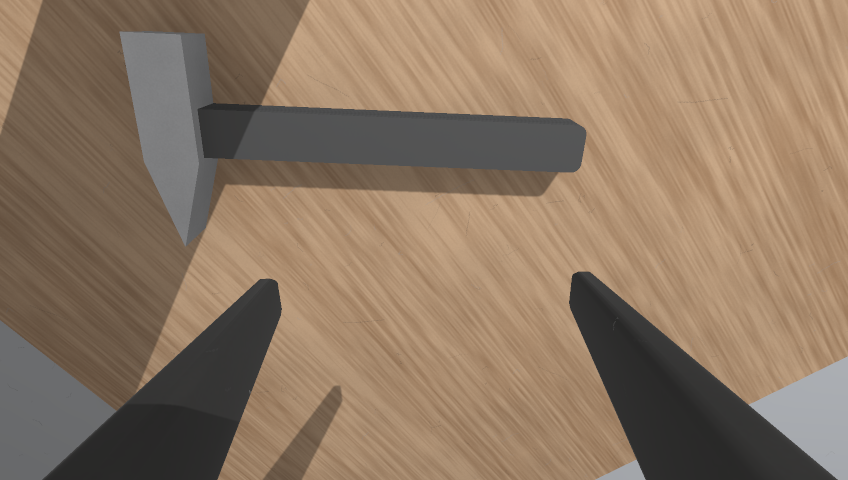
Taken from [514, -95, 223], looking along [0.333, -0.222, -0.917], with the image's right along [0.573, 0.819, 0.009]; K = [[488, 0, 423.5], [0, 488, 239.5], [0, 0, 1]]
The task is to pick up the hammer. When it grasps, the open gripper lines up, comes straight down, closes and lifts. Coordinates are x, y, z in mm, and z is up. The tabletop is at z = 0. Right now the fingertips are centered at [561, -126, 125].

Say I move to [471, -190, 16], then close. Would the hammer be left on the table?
No

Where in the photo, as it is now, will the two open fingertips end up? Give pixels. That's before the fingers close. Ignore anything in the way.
[79, 80] and [245, 76]
